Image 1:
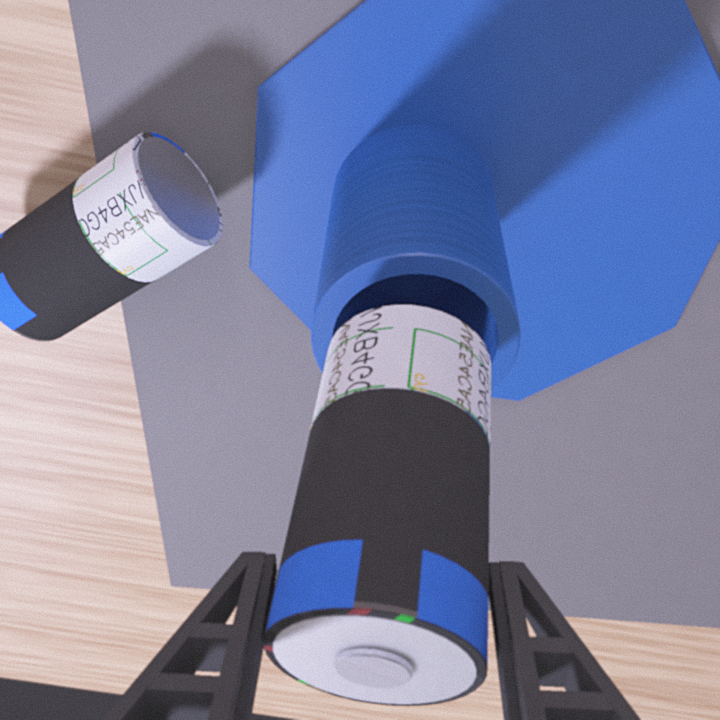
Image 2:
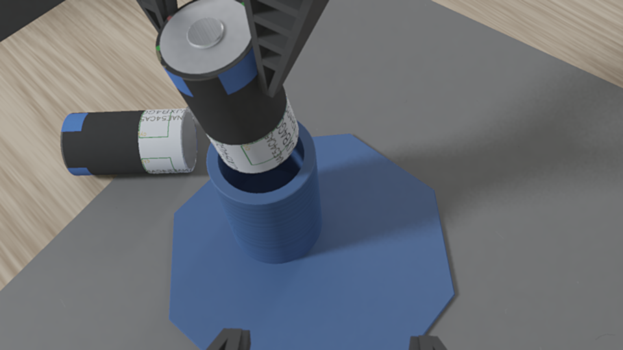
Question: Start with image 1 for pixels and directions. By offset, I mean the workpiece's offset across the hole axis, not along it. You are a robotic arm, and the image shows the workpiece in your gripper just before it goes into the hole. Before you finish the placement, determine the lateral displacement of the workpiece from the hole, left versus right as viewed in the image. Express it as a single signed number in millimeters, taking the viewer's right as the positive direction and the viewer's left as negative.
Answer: -1.4 mm
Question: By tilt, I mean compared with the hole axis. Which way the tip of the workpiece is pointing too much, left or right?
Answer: It points too much to the right.
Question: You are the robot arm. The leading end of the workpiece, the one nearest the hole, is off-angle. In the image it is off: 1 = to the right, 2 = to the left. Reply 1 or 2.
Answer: 1
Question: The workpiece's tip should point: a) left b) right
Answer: a
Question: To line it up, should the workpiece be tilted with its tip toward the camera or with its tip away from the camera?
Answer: Tilt it 6° with its tip away from the camera.
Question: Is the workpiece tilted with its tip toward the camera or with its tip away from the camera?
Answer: It's tilted 6° with its tip toward the camera.
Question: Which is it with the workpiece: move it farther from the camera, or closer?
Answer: Move it farther from the camera, 2.2 mm.
